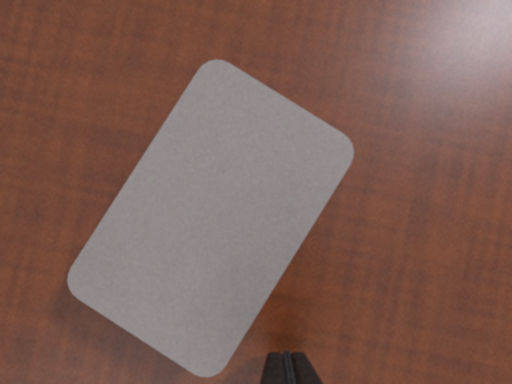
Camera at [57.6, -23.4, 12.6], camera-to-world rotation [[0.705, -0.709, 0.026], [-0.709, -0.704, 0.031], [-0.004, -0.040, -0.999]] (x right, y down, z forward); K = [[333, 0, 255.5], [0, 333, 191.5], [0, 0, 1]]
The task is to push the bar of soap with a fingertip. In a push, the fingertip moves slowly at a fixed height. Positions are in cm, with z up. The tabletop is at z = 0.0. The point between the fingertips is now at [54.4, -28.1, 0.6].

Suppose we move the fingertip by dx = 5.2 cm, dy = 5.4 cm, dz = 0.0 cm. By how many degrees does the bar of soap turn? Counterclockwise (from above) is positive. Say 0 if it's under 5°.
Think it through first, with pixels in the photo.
The push goes from [286, 361] to [281, 153].
In the photo, it goes mostly up.
The center of mass is at [216, 214].
The push's line passes right of the center of mass.
Pushing up, right of the center of mass, turns it counterclockwise.
Answer: 22

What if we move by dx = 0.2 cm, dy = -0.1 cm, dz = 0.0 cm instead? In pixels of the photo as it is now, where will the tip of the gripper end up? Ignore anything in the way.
[292, 358]
